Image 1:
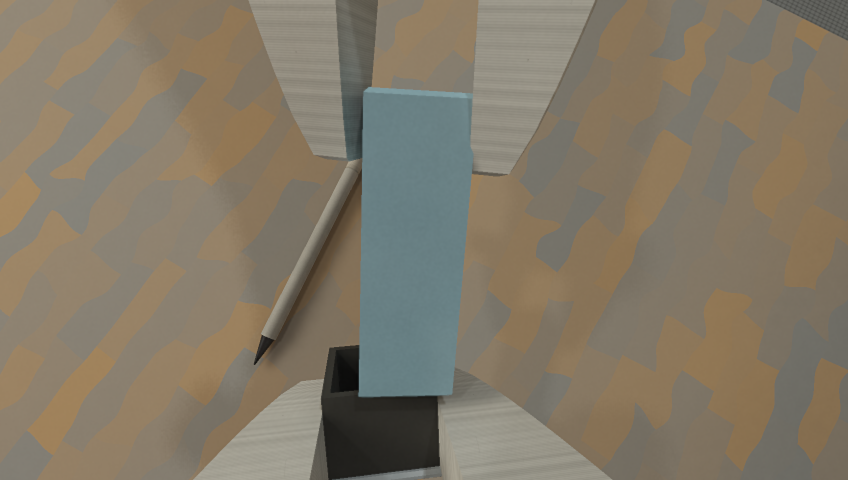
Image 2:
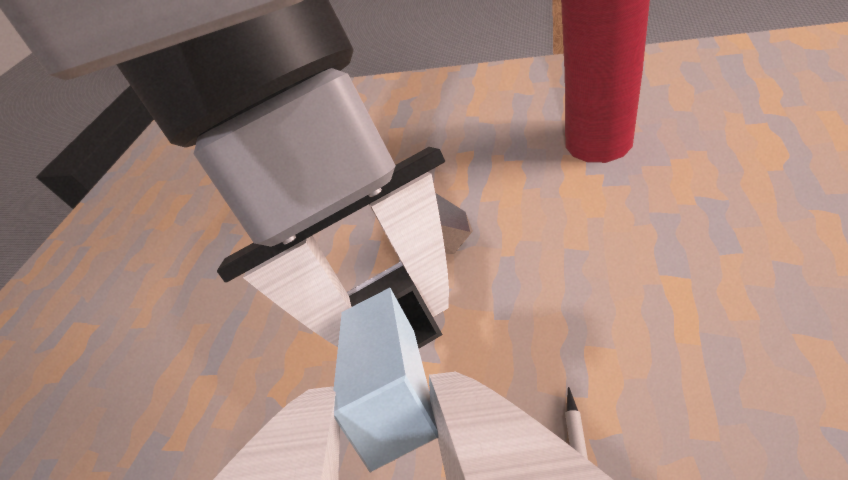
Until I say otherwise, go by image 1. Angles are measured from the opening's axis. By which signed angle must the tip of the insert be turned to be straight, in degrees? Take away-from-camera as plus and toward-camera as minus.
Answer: -6°
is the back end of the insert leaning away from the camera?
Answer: no
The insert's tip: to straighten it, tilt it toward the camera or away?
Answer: Toward, by 6°.
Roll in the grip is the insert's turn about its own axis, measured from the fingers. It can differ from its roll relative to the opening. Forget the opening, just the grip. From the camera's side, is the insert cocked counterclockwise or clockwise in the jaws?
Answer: counterclockwise
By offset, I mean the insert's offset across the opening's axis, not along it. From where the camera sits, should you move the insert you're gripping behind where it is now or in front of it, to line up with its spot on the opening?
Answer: Behind
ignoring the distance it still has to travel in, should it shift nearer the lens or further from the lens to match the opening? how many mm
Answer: further from the lens, 8.3 mm
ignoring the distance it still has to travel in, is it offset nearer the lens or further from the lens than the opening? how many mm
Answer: nearer the lens, 8.3 mm
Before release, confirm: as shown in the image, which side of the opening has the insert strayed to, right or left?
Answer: Right
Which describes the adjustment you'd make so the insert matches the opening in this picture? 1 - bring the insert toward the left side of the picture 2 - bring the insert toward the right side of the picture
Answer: 1
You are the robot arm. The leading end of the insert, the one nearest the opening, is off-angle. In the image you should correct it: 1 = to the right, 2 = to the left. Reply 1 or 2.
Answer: 1
